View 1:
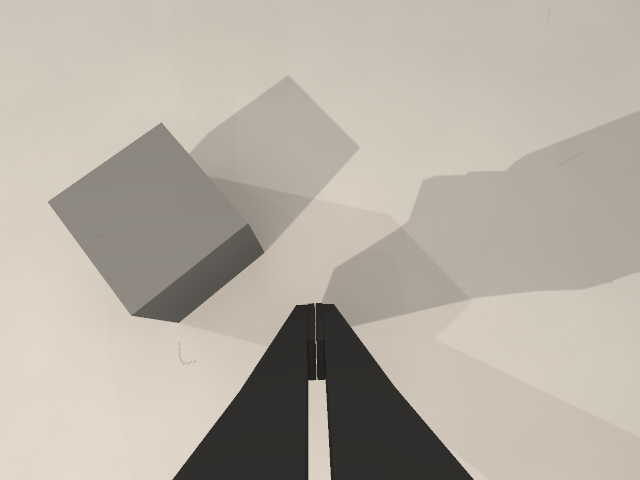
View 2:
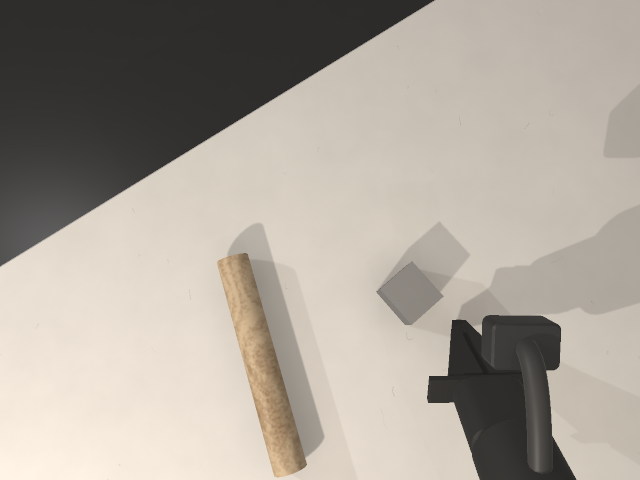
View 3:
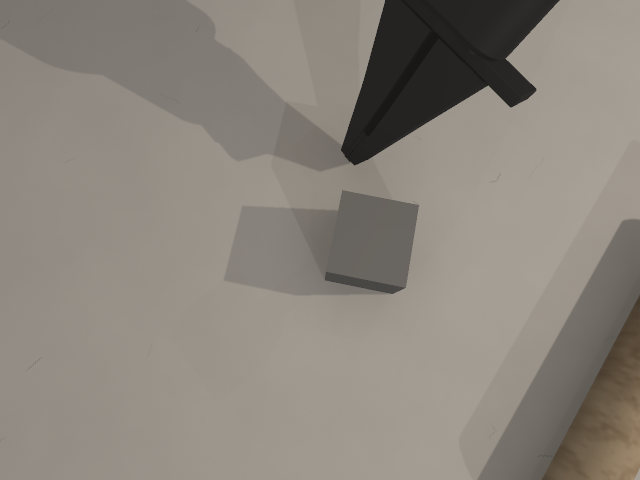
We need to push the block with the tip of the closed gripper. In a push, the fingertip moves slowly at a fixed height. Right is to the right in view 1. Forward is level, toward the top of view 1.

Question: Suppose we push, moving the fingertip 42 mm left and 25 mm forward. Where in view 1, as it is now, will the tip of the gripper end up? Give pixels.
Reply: [199, 251]

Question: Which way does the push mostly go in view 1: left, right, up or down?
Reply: left

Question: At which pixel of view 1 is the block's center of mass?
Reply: [170, 230]

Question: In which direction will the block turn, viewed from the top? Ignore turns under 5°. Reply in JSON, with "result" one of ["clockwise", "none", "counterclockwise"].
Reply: {"result": "none"}

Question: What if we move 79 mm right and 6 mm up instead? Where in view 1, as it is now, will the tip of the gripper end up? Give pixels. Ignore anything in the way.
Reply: [553, 321]

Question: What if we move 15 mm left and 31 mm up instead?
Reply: [257, 314]
